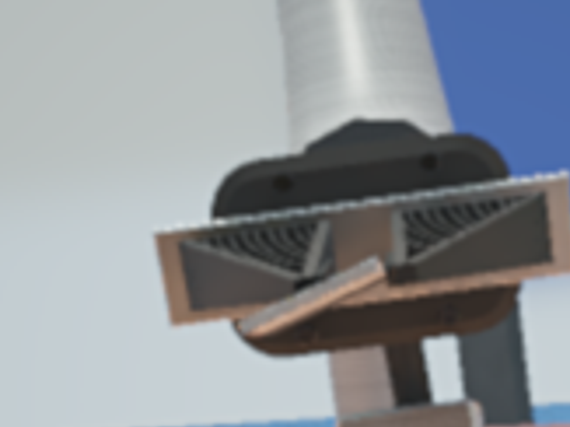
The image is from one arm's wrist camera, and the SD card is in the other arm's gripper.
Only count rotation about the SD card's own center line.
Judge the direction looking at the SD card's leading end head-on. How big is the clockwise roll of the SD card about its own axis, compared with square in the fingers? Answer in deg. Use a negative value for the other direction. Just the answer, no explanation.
-18
